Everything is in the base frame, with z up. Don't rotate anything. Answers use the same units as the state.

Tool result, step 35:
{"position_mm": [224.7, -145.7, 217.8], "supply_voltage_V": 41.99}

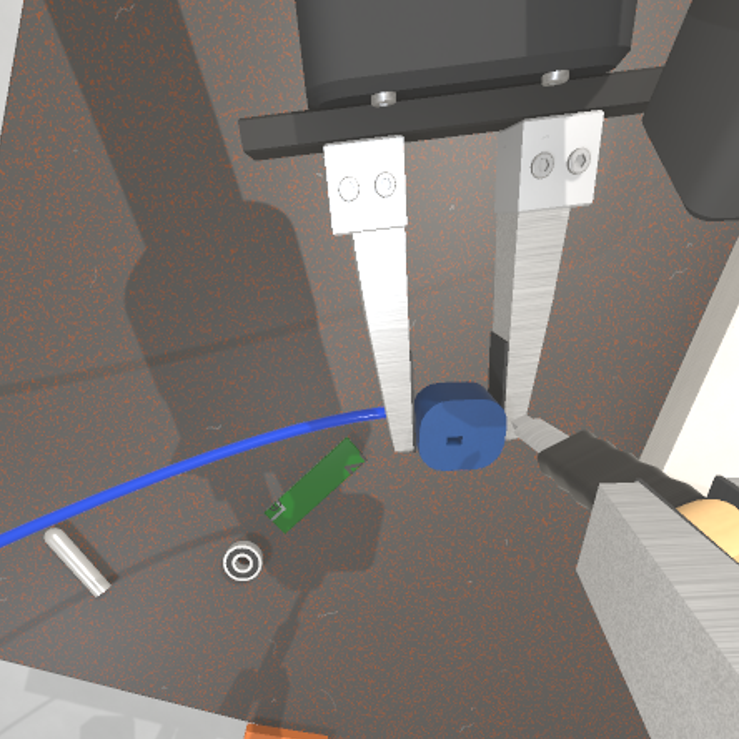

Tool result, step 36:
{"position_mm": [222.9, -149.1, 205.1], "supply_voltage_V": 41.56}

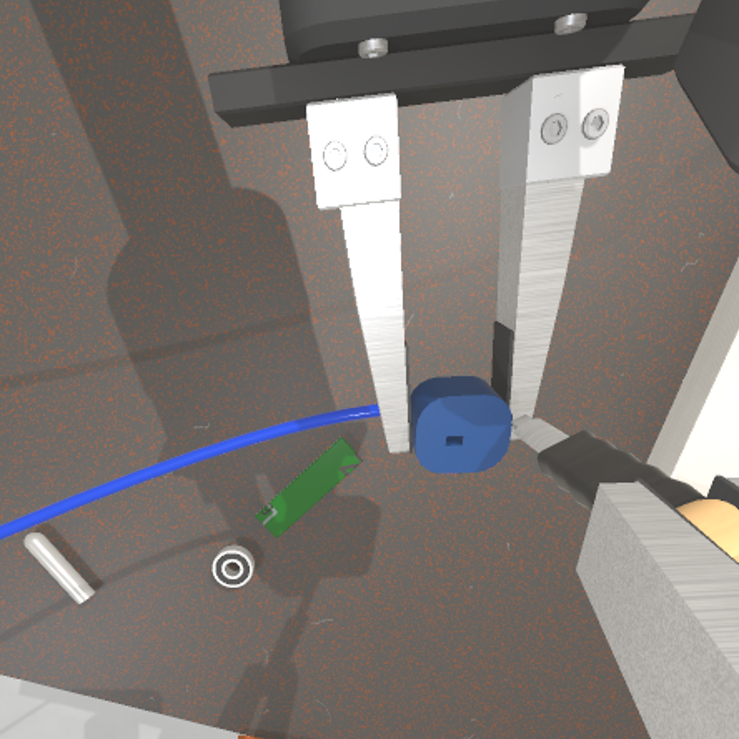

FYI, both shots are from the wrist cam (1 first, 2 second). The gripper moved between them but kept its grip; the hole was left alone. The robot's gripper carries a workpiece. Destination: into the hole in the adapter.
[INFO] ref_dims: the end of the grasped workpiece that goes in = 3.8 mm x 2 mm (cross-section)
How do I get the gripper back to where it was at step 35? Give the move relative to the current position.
[1.8, 3.4, 12.7]
